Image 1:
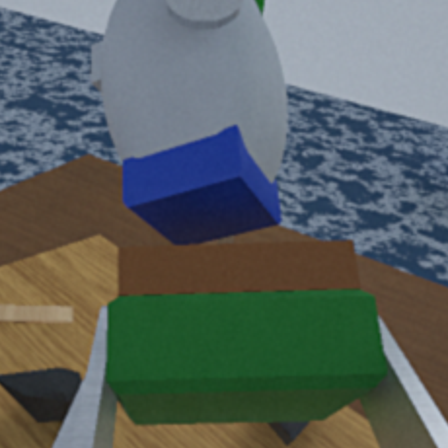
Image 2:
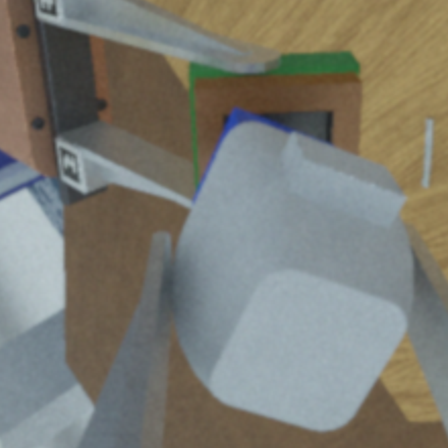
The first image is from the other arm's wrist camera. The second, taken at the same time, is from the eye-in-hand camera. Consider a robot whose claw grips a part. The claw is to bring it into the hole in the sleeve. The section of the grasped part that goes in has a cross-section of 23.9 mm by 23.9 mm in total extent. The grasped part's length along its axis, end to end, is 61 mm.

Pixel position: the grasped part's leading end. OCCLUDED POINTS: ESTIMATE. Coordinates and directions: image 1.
(206, 216)
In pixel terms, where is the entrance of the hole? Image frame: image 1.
(227, 282)
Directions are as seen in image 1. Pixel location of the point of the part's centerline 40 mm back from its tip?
(193, 58)
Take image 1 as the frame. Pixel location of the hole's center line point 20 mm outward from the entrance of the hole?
(221, 191)
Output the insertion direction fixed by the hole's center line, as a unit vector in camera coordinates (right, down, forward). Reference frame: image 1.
[0.02, 0.90, -0.43]
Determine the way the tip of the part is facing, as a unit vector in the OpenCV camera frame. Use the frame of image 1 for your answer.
[0.04, 0.89, -0.45]
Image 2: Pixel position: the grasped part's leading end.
(262, 170)
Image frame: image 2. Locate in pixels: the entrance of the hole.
(278, 162)
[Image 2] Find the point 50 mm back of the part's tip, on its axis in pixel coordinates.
(295, 307)
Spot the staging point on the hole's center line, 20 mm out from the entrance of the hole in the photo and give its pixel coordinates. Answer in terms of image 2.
(287, 202)
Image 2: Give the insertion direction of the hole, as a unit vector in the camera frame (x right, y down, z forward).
[-0.02, -0.39, 0.92]
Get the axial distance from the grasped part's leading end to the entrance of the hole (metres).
0.012 m
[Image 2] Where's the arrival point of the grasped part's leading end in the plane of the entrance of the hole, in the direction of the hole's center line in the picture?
(258, 149)
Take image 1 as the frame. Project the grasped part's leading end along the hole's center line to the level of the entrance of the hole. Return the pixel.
(209, 274)
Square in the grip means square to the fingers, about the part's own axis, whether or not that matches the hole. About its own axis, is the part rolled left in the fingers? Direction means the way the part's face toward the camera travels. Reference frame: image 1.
Yes
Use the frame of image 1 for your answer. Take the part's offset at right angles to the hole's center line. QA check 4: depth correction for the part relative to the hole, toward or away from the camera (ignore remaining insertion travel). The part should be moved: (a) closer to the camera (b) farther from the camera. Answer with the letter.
b
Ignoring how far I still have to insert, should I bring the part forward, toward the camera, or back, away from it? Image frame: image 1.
I should bring it back.
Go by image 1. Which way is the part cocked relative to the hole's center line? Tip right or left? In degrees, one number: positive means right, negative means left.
1
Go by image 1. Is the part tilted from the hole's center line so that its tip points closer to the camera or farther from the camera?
Closer
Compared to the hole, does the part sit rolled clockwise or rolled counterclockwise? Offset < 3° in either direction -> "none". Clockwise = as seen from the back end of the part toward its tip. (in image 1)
Clockwise
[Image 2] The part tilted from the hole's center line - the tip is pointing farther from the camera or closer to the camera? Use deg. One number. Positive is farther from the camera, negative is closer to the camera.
1
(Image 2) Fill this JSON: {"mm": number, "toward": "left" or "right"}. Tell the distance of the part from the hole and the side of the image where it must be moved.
{"mm": 4, "toward": "right"}
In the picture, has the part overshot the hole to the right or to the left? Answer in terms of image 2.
It has overshot to the left.
